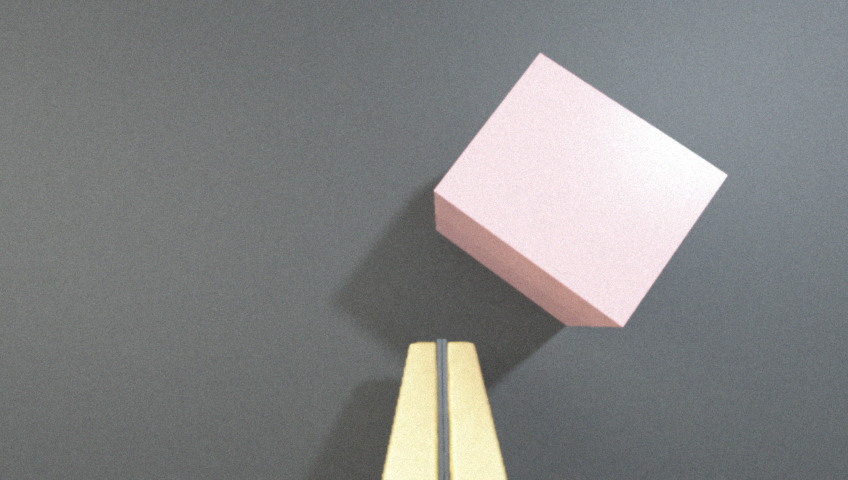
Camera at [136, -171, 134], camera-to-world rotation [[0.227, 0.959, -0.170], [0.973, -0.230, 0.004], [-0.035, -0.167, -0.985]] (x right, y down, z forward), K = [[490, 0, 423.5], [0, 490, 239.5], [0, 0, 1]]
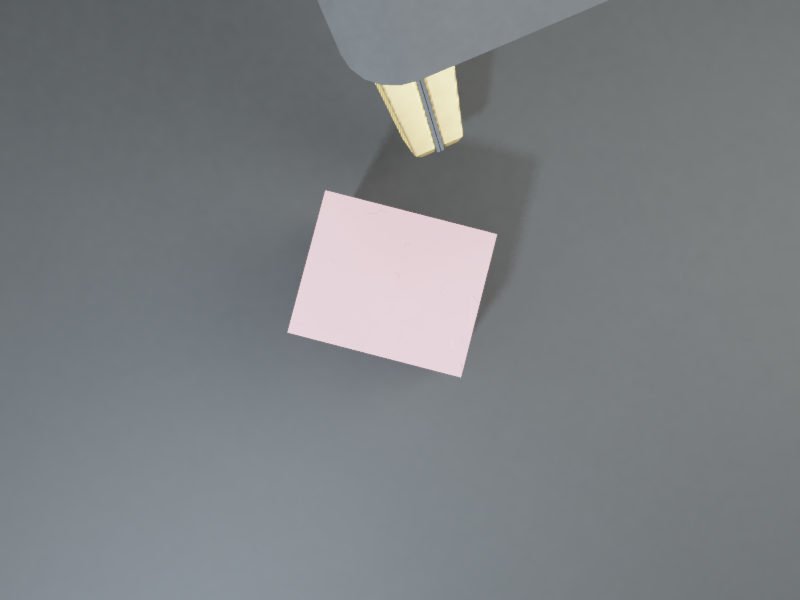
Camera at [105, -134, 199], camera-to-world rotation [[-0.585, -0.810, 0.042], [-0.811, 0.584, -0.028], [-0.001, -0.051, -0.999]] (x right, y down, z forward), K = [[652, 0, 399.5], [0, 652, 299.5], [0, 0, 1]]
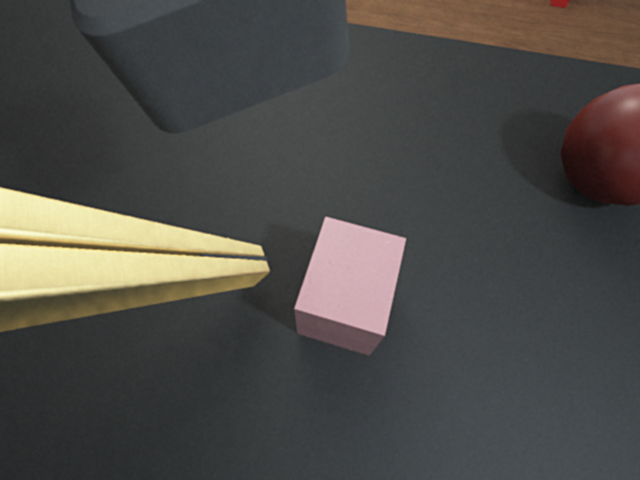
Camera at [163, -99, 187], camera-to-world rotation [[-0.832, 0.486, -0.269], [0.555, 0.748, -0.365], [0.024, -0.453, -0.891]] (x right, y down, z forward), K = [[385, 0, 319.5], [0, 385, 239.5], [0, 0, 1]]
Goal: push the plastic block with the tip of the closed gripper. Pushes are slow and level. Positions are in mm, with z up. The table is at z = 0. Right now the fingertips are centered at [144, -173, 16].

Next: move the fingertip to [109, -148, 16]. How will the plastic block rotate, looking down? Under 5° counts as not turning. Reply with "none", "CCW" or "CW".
CW
